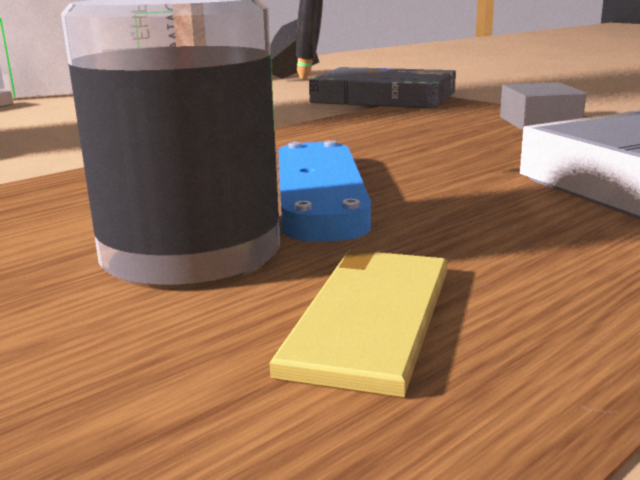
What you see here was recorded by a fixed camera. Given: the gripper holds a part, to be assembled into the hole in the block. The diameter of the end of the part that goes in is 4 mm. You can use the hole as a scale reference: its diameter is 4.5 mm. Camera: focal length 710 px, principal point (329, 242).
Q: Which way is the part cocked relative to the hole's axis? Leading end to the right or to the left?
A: left
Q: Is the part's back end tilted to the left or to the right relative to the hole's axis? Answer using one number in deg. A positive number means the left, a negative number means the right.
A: -7.9
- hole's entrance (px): (306, 170)
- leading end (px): (303, 78)
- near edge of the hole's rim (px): (307, 172)
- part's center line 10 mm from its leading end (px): (307, 41)
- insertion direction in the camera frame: [0.02, 0.93, 0.36]
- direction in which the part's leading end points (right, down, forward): [-0.12, 0.91, 0.39]
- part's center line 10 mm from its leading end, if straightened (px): (302, 41)
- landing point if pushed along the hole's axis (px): (306, 170)
